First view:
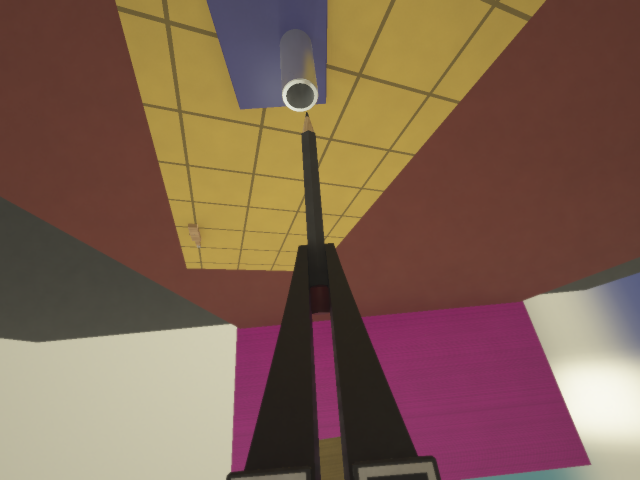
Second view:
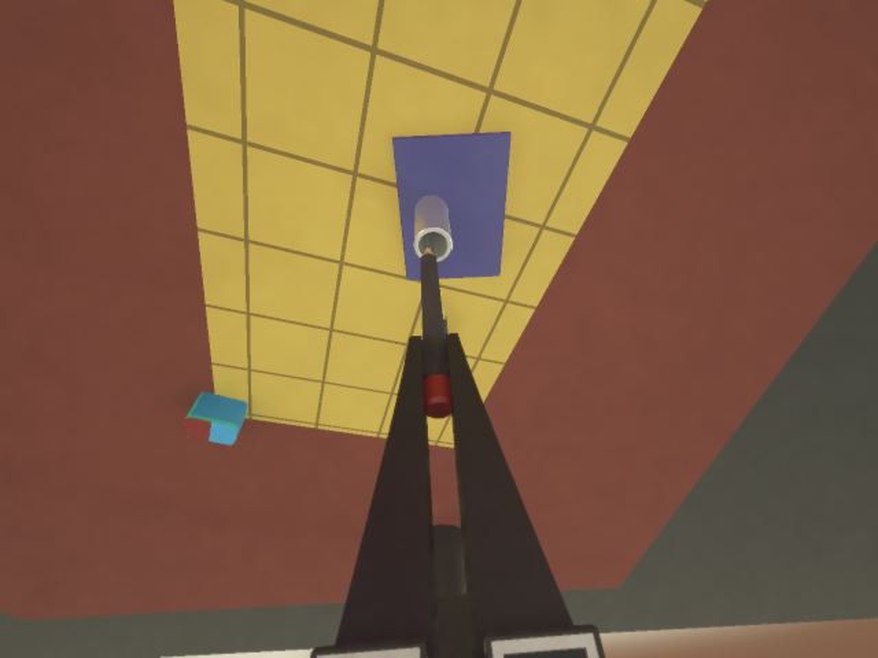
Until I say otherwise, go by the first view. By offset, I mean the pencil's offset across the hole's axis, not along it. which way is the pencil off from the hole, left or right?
right
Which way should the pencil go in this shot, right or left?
It should go left.
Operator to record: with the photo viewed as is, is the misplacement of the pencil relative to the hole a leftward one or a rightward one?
Rightward
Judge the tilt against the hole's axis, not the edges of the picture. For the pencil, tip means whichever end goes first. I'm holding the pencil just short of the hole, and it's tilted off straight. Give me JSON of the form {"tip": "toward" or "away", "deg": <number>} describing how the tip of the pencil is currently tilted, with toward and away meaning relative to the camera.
{"tip": "toward", "deg": 3}
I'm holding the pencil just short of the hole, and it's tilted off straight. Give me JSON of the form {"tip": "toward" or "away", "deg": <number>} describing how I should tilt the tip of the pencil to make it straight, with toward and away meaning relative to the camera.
{"tip": "away", "deg": 3}
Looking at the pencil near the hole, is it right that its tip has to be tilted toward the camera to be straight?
No
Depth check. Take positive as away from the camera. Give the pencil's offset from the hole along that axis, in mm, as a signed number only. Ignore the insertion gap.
+4
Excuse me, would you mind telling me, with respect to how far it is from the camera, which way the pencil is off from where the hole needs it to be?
Too far from the camera
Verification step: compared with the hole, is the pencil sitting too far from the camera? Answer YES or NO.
YES
